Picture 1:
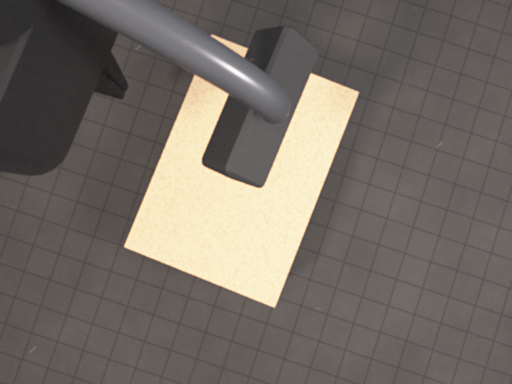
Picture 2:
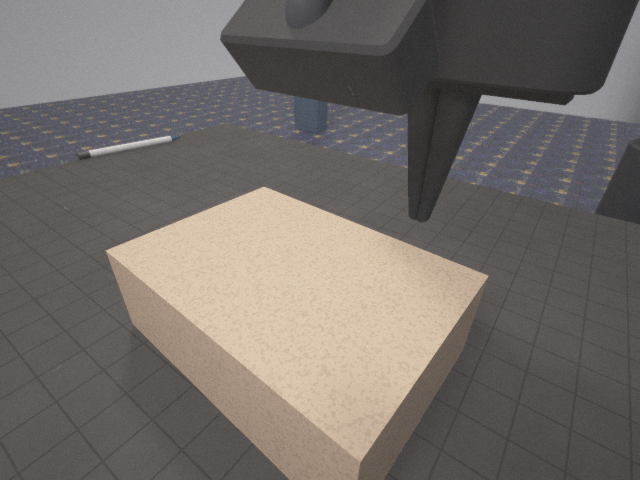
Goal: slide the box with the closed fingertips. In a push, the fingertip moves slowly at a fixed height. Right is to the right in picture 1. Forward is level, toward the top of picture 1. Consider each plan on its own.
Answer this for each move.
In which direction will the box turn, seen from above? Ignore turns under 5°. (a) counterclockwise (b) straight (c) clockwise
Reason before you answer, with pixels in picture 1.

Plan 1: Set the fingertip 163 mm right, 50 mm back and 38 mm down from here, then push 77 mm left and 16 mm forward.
Center of mass: [243, 172]
Path: [344, 168] to [246, 148]
Looking along the push, its line passes 21 mm right of the center of mass.
Pushing on the right turns it counterclockwise.
Answer: a

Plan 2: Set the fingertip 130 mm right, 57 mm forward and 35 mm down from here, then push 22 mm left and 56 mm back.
Center of mass: [243, 172]
Path: [301, 32] to [273, 101]
The line of the push goes through the center of mass.
That leaves almost no lever to turn it.
Answer: b

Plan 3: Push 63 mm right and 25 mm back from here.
Center of mass: [243, 172]
Path: [121, 90] to [210, 126]
Looking along the push, its line passes 20 mm left of the center of mass.
Pushing on the left turns it clockwise.
Answer: c

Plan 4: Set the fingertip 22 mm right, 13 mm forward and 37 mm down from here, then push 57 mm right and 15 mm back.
Center of mass: [243, 172]
Path: [164, 87] to [237, 107]
Looking along the push, its line passes 50 mm left of the center of mass.
Pushing on the left turns it clockwise.
Answer: c

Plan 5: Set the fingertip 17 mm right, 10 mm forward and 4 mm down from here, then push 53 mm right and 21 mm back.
Center of mass: [243, 172]
Path: [146, 78] to [221, 108]
Looking along the push, its line passes 35 mm left of the center of mass.
Pushing on the left turns it clockwise.
Answer: c
